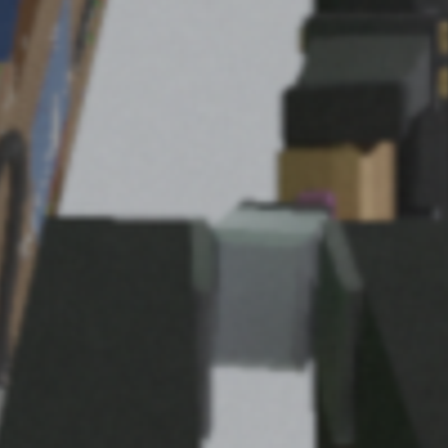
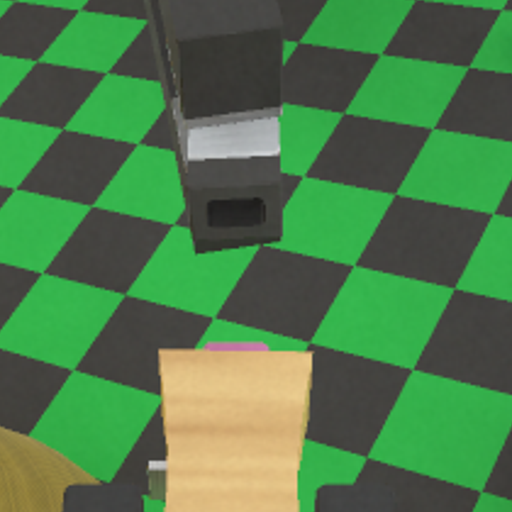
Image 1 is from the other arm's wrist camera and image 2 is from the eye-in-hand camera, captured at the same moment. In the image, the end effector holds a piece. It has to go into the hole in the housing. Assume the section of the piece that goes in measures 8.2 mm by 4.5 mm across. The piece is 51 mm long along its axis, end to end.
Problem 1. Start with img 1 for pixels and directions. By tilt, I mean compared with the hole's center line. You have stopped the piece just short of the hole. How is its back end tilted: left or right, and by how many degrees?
Right, 2°
